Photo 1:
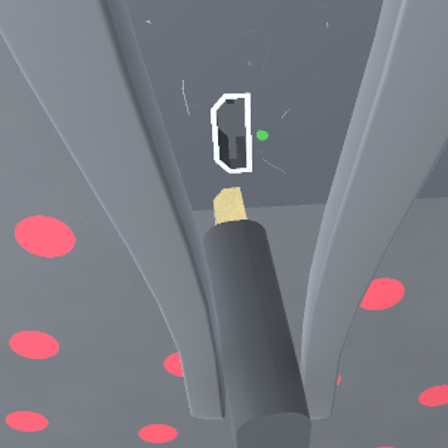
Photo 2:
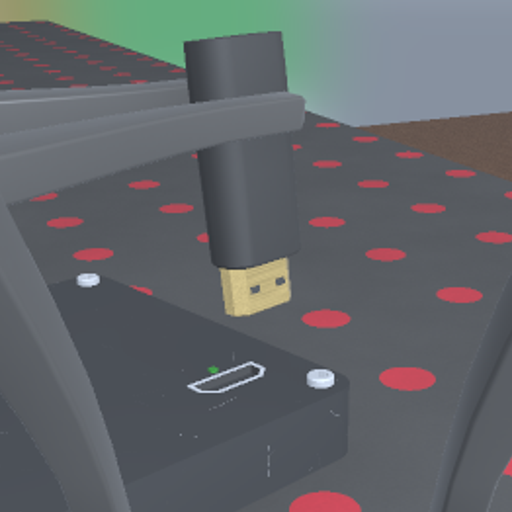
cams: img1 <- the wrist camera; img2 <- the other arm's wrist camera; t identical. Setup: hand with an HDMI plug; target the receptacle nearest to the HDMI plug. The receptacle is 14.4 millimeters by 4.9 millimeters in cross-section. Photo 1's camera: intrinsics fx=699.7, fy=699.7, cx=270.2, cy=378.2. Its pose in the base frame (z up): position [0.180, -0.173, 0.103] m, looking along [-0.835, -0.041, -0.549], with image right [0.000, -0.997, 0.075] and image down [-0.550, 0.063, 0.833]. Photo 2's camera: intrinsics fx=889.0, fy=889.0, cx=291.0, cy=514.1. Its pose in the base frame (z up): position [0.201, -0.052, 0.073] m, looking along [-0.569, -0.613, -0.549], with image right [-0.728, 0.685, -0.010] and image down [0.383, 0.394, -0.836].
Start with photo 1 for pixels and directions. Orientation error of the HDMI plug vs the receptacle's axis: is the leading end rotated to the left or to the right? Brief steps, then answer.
Leading end at (228, 219)
30 mm back along its center line: (256, 360)
If it were straight, that would be at (236, 364)
The difference has a component of 20.0 px to the right
At about 6.81 px/mm, that's 20.0 / 6.81 = 2.9 mm
Its tail end leans asin(2.9 / 30) = 6° that way, so its leading end points to the left
Final answer: left
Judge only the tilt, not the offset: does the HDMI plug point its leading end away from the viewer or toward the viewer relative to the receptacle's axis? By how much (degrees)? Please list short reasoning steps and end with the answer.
If it were straight, the HDMI plug would be seen about 44° from end-on
It's seen about 43° from end-on
Its tail end leans 44 - 43 = 1° toward the viewer, so its leading end points away from the viewer
Final answer: 1 deg away
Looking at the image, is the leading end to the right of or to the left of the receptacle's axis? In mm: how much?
1.6 mm left
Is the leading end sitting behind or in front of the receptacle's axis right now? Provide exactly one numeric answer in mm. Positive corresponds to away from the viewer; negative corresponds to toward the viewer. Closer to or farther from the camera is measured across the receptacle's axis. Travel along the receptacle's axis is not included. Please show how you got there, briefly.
Photo 1: leading end at (228, 219), receptacle at (231, 135)
Photo 2: leading end at (262, 306), receptacle at (230, 378)
Let g be the gap along the axis, d the offset away from photo 1's camera, and s the offset to the right in photo 1
s ≈ -1.6 mm
In photo 1 it looks 13.6 mm out along the axis: 0.61 g + 0.79 d + 0.01 s = 13.6
In photo 2 it looks 13.1 mm out along the axis: 0.91 g + 0.26 d + 0.32 s = 13.1
Solving: g = 12.9 mm, d = 7.3 mm
Final answer: +7.3
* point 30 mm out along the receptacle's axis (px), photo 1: (241, 264)
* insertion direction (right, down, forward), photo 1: [-0.08, -0.83, 0.55]
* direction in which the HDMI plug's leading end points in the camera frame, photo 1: [-0.17, -0.81, 0.56]
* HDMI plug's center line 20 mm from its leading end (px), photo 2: (250, 194)
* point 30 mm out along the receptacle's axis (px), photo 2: (222, 219)
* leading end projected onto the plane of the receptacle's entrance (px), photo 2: (264, 370)
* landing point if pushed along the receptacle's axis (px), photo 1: (225, 169)
